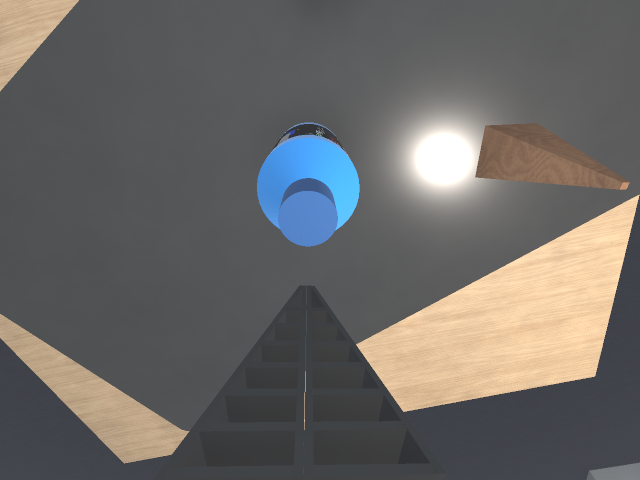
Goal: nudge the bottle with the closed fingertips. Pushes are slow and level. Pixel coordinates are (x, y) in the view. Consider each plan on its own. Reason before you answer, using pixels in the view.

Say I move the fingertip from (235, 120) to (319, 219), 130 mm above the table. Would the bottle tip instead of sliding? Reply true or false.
Center of mass: (308, 174)
The push is 130 mm up, and the edge of the base is 31 mm past the center of mass.
Tipping takes table friction over about 0.2, and most tables have more.
Answer: true

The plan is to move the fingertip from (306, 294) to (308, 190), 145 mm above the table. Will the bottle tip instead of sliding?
Center of mass: (308, 174)
The push is 145 mm up, and the edge of the base is 31 mm past the center of mass.
Tipping takes table friction over about 0.2, and most tables have more.
Answer: Yes
